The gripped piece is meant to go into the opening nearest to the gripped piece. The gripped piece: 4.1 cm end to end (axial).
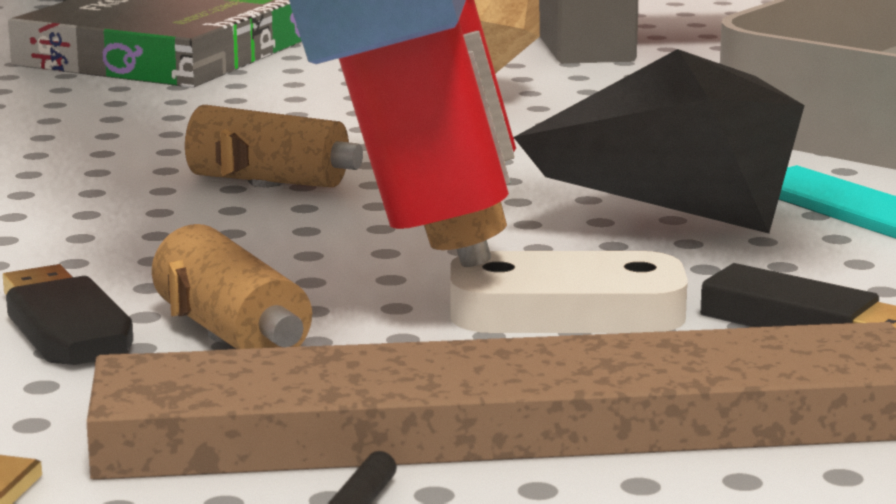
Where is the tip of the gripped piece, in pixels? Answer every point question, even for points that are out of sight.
[476, 261]
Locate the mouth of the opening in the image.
[498, 266]
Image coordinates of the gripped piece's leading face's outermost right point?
[491, 257]
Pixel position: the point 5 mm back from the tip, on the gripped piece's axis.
[469, 237]
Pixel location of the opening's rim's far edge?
[498, 261]
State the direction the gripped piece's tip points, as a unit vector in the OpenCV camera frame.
[0.28, 0.92, 0.28]
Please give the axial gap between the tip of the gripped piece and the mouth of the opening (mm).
1.0 mm
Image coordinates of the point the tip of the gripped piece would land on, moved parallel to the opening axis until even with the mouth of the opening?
[476, 265]
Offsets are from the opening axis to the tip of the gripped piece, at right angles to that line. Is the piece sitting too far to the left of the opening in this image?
Yes
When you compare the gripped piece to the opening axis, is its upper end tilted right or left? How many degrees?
Left, 16.0 degrees
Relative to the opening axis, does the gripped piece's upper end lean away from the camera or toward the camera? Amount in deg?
Away, 1.9 degrees
